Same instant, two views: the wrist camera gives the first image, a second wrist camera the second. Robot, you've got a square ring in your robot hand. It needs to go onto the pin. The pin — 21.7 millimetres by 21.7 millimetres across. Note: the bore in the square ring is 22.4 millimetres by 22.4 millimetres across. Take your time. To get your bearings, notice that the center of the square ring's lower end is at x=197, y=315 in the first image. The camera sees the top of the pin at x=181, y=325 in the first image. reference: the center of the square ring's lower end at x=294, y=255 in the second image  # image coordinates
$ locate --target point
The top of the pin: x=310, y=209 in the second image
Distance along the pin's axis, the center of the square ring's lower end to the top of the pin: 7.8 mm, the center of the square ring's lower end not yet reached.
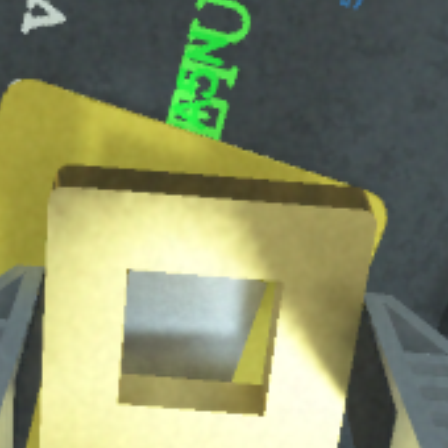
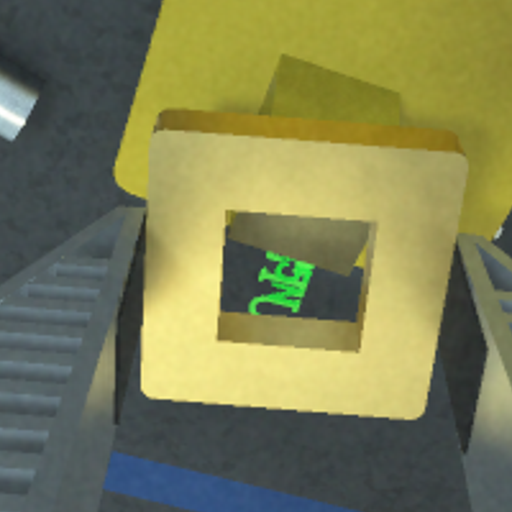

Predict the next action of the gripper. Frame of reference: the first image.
Tilt the square ring's tail end 4.1° to the right and 12.9° toward the top of the picture, pivoting on its leading end. Roll it 14.4° clockwise, as seen from its tail end. Move the square ring 1.9 mm to the left and 3.5 mm toward the bottom of the picture. Then guide it straight on.
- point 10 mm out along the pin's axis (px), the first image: x=186, y=341
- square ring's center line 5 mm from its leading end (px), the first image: x=197, y=330
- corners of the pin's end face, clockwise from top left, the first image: x=139, y=241, x=267, y=283, x=222, y=406, x=97, y=367
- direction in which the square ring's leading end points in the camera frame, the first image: [0.05, -0.48, 0.87]
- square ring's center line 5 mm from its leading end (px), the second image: x=294, y=269
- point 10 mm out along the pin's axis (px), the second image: x=305, y=247
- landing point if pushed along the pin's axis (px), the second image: x=298, y=225
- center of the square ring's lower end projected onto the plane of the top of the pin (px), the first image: x=193, y=304
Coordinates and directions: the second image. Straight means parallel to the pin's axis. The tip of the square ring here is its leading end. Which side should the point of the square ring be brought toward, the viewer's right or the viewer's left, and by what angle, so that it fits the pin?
The viewer's right, 3.3°
